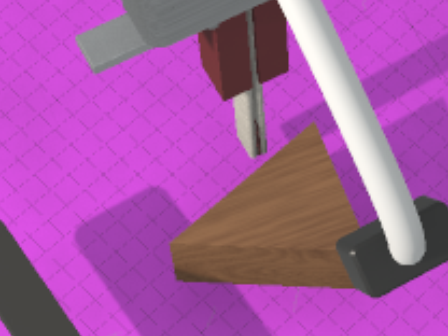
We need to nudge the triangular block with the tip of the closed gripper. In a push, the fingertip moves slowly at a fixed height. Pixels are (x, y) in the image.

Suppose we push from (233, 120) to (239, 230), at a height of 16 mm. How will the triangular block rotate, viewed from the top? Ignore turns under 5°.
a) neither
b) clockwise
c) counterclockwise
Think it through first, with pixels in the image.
In the image, it goes mostly down.
The center of mass is at (286, 224).
The push's line passes left of the center of mass.
Pushing down, left of the center of mass, turns it counterclockwise.
Answer: c
